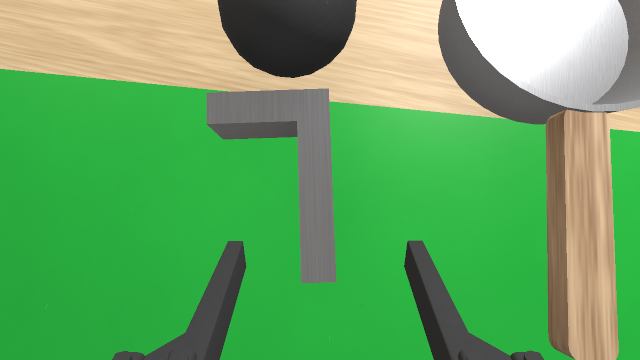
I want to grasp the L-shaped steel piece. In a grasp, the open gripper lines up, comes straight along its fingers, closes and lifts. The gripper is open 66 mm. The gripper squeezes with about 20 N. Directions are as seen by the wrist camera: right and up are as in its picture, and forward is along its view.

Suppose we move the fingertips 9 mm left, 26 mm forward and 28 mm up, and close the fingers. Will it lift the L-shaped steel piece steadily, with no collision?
No.

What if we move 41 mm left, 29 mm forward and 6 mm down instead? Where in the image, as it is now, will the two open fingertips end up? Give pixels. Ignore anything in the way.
[174, 253] and [307, 253]

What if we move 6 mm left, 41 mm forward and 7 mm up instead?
[250, 225] and [375, 224]

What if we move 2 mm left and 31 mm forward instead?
[254, 240] and [386, 240]

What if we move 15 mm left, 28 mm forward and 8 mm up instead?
[225, 225] and [360, 225]

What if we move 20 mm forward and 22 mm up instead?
[254, 198] and [395, 198]

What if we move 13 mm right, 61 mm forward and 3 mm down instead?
[289, 236] and [402, 236]
